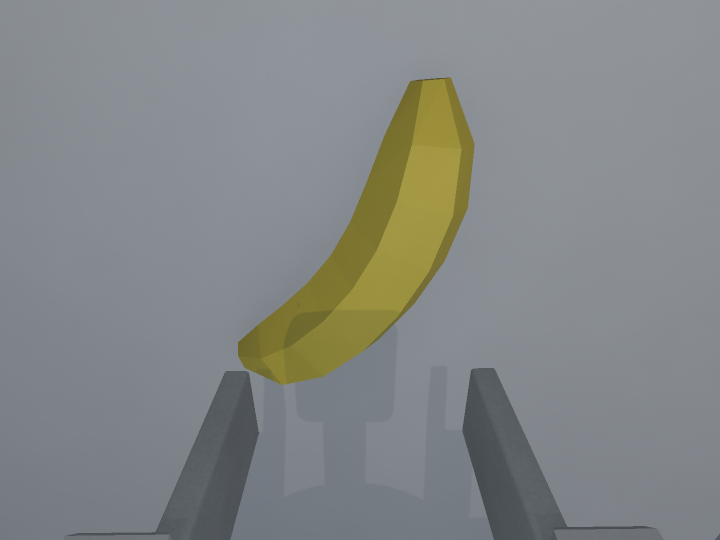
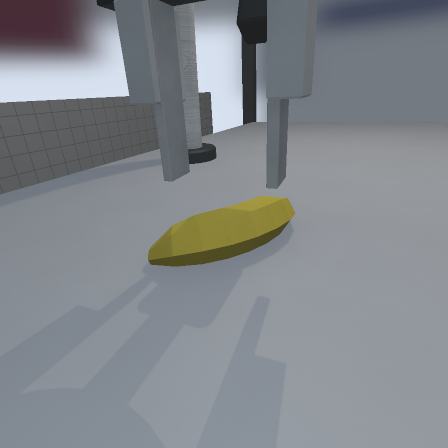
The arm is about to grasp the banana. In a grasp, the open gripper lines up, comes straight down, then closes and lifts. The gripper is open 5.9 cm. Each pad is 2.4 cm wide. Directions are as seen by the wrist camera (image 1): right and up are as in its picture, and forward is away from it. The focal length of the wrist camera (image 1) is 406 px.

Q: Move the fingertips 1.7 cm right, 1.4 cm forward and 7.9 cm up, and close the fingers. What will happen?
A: It's held firmly, and lifts cleanly.

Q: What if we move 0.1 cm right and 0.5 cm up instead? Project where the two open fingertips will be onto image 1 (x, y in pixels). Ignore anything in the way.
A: [257, 386] and [469, 383]

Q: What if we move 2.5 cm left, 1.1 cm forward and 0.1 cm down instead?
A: [182, 395] and [375, 393]

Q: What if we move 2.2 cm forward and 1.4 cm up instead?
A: [271, 338] and [448, 336]
